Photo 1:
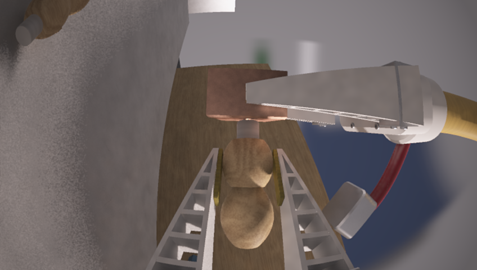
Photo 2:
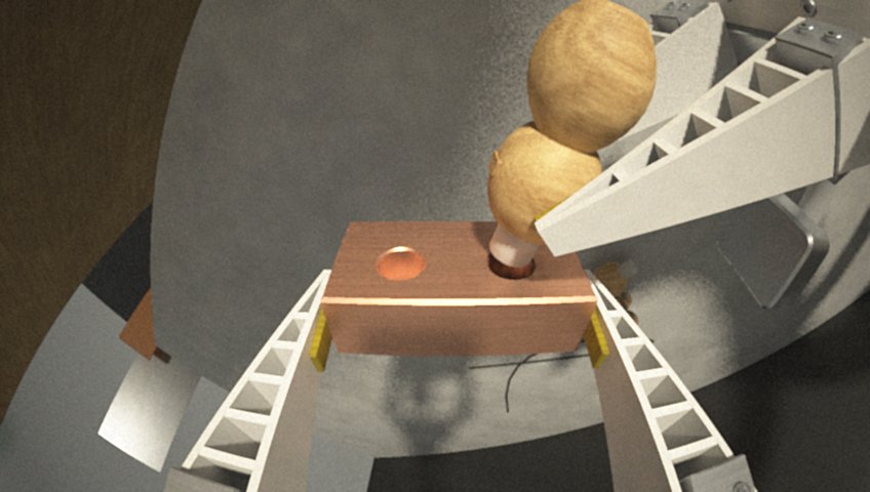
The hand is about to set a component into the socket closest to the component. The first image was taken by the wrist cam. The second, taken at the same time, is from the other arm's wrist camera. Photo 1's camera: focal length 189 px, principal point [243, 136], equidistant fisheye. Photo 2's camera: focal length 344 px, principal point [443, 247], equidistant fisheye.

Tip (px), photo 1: [248, 122]
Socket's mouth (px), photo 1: [252, 119]
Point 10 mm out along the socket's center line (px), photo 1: [251, 136]
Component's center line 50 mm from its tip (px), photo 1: [247, 208]
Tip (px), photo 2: [509, 253]
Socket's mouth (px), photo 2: [510, 262]
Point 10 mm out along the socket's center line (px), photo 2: [515, 234]
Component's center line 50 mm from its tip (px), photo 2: [584, 92]
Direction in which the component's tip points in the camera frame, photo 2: [-0.27, 0.76, 0.59]
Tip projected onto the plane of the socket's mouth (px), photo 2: [508, 257]
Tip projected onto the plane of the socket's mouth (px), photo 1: [248, 119]

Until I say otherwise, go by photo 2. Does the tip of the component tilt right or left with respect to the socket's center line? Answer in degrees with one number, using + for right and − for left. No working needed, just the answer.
-15

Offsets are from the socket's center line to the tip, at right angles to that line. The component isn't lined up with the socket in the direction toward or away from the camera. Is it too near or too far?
Too far

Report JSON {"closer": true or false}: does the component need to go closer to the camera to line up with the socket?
{"closer": true}

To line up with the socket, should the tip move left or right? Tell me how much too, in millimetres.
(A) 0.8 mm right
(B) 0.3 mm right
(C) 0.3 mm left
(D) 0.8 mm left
A

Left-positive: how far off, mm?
0.8 mm
